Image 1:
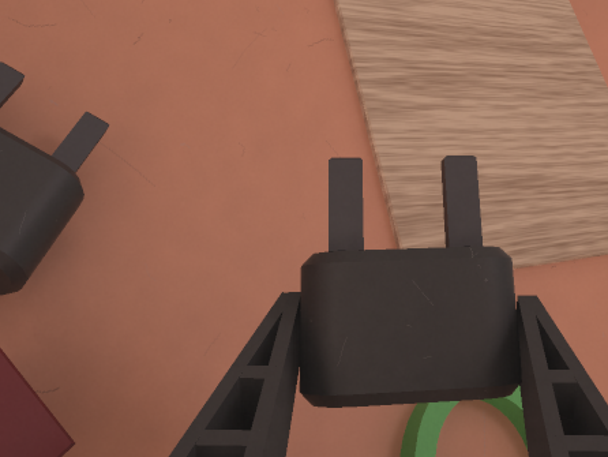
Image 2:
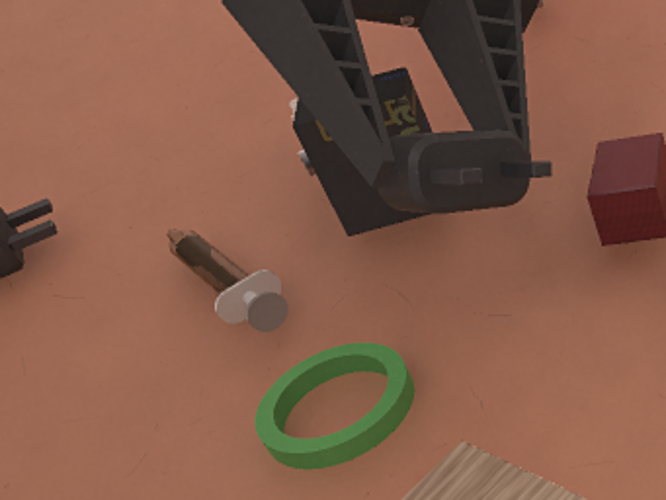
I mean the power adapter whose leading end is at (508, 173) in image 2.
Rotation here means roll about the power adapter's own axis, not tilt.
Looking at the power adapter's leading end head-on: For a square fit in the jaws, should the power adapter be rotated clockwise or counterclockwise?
Clockwise
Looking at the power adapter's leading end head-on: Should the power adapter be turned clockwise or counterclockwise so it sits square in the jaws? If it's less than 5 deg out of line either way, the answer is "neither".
Clockwise
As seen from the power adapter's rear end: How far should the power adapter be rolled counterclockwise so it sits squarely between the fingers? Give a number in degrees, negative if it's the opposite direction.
+7
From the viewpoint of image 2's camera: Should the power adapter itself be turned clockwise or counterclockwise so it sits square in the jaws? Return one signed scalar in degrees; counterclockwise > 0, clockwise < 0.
-7
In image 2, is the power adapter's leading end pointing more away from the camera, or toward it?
Toward
